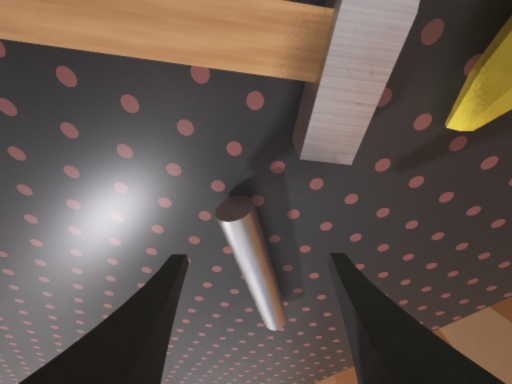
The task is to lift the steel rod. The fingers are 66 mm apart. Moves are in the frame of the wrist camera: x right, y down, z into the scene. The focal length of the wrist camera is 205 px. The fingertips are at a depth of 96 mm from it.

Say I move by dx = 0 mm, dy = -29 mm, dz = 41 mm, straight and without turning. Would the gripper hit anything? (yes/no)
yes
